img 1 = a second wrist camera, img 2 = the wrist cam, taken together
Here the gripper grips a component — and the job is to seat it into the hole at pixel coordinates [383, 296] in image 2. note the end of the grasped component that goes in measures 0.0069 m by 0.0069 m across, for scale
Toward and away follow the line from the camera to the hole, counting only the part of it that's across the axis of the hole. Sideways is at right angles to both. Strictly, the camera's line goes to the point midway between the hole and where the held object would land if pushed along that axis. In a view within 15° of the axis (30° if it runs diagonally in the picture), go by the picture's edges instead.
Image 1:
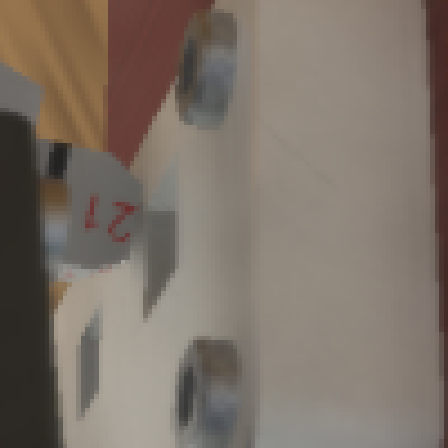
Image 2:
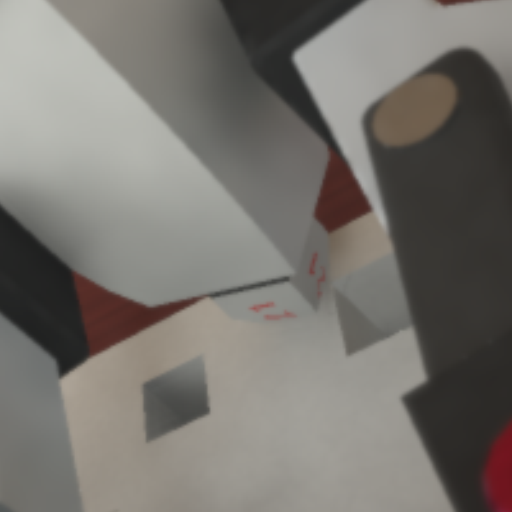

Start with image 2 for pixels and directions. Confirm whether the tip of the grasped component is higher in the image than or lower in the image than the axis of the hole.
lower

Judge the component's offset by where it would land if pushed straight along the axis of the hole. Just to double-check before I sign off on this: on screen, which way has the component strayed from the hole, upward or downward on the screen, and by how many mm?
Downward, 4 mm

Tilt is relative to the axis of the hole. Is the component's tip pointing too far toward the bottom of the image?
Yes

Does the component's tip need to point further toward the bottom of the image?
No

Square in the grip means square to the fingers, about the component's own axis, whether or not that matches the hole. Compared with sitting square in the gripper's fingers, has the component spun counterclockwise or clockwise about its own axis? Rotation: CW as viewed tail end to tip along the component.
clockwise

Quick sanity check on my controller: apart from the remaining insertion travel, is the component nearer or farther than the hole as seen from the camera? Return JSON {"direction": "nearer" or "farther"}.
{"direction": "farther"}

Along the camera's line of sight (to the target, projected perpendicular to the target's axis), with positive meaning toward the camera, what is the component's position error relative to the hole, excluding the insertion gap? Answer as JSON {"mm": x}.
{"mm": -6}

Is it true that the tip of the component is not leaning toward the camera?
No

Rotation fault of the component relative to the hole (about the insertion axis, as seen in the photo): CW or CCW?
CW

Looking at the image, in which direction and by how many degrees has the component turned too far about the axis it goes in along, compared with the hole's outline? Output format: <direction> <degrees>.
clockwise 19.3
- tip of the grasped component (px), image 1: (128, 227)
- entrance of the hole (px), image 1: (160, 237)
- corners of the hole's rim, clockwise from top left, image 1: (177, 149), (176, 268), (143, 323), (145, 208)
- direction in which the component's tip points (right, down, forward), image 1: [0.97, 0.22, 0.08]
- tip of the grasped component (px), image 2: (297, 295)
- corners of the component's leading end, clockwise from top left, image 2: (278, 277), (329, 266), (317, 313), (264, 323)
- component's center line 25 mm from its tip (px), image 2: (91, 74)
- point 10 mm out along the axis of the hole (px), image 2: (301, 216)
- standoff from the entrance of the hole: 0 mm
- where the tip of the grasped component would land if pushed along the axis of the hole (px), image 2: (300, 298)
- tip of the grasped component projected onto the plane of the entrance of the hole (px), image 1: (134, 228)

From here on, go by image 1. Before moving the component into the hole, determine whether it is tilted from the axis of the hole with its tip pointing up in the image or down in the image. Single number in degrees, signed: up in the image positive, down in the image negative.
-5.4

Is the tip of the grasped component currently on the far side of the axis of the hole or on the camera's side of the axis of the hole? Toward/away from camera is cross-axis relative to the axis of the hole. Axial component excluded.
far side

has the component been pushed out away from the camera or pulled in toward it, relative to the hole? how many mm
pushed out away from the camera, 7 mm
